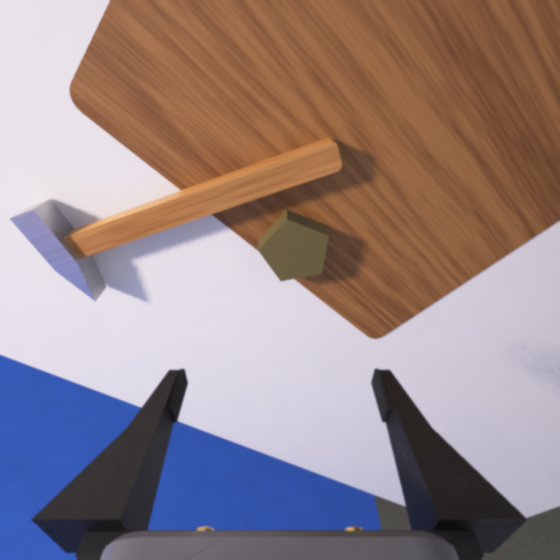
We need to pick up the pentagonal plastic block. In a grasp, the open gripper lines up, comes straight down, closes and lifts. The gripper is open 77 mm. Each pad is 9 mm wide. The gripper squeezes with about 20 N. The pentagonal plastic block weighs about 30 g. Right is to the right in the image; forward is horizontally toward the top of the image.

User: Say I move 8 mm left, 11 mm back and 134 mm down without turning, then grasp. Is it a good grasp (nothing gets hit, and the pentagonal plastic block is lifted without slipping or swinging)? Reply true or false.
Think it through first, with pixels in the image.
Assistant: Open fingertips: (220, 245) and (319, 245)
Their height above the table: 4 mm
Way in: a finger hits the pentagonal plastic block at (323, 248).
Answer: false
